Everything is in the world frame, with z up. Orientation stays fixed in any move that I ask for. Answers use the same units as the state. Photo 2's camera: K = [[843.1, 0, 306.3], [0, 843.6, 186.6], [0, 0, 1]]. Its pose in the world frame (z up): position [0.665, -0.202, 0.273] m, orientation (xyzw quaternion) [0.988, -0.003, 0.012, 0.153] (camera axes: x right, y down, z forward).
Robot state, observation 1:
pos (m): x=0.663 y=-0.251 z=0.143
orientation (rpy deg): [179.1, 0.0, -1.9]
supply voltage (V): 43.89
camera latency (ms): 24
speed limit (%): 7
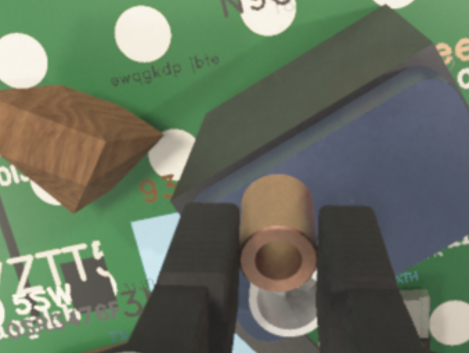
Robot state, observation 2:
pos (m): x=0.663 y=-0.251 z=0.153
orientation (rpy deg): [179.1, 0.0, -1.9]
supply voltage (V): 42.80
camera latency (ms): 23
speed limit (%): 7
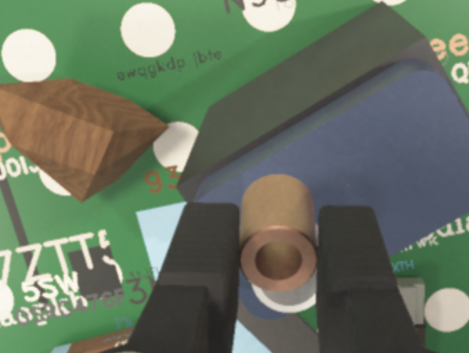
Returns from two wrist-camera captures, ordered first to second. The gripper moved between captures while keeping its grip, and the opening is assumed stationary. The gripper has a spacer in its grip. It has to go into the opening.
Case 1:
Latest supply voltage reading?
42.80 V
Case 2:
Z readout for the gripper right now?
0.153 m
